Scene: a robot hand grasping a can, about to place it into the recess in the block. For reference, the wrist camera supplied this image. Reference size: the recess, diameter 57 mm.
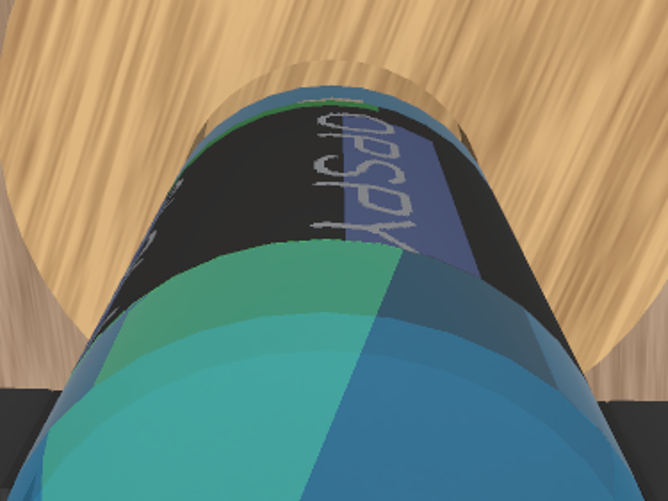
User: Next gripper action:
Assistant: It's lined up and straight, so guide it straight in.

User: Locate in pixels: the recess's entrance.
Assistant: (331, 209)

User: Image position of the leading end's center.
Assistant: (331, 245)

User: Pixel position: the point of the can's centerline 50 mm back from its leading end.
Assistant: (328, 435)

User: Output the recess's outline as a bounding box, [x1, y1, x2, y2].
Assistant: [179, 59, 484, 346]

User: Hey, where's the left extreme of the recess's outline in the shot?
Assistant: (179, 206)

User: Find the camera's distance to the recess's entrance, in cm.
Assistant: 16.2 cm

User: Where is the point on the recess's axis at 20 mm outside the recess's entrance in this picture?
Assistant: (330, 255)

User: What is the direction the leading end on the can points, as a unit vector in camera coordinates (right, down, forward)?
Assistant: [0.02, -0.22, 0.97]

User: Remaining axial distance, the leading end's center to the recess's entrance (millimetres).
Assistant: 17 mm

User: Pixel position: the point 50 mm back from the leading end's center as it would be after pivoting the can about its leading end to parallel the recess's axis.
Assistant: (328, 435)

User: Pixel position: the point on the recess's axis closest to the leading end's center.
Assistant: (330, 247)

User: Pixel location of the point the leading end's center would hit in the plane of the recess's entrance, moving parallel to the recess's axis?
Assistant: (331, 206)
